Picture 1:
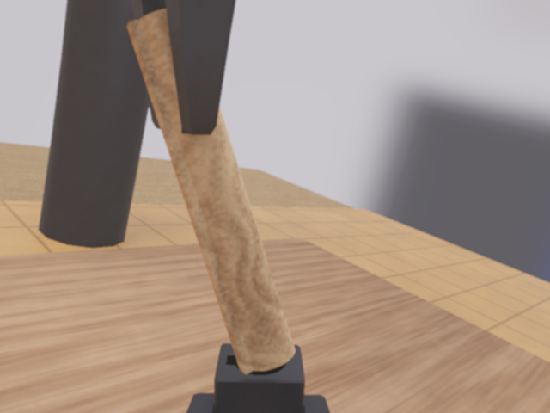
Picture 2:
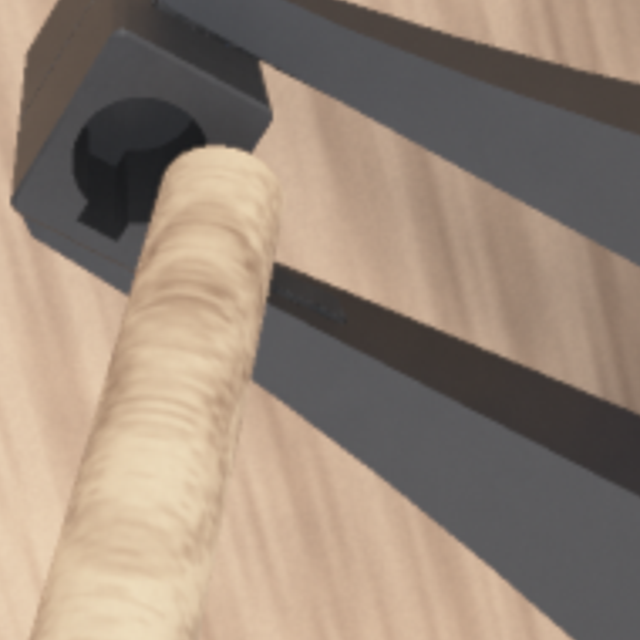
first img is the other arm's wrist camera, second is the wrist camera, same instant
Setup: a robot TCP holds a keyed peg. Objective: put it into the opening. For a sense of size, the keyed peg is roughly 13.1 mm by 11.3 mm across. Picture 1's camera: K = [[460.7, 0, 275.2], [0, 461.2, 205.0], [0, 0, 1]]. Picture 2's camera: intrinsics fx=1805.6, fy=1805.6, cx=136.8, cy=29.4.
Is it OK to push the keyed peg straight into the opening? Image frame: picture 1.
No. Tilt the keyed peg's rear end 18.4° to the right and 3.4° toward the viewer, pivoting on its tip. Turn it 28.5° clockwise, as seen from its rear end. Shift the keyed peg 2.6 mm to the left and 7.0 mm away from the viewer. Then slide it straight in.
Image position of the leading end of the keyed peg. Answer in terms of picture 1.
[271, 356]
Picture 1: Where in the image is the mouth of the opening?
[260, 360]
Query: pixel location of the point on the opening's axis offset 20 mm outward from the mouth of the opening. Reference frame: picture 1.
[262, 283]
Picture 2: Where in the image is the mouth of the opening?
[141, 161]
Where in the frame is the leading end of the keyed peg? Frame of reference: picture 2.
[223, 196]
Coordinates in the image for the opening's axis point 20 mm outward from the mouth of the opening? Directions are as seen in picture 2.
[146, 258]
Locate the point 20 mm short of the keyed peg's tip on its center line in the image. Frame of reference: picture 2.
[185, 348]
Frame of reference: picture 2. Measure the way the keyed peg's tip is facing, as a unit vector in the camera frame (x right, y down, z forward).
[0.19, -0.54, 0.82]
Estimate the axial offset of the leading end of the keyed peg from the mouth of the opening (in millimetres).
5.0
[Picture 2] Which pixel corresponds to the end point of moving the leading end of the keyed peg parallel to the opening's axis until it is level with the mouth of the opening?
[219, 174]
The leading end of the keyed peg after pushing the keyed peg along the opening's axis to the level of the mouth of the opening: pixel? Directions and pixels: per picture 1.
[270, 376]
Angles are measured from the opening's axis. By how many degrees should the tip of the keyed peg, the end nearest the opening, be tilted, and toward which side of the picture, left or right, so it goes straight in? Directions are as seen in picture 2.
13.6° to the left
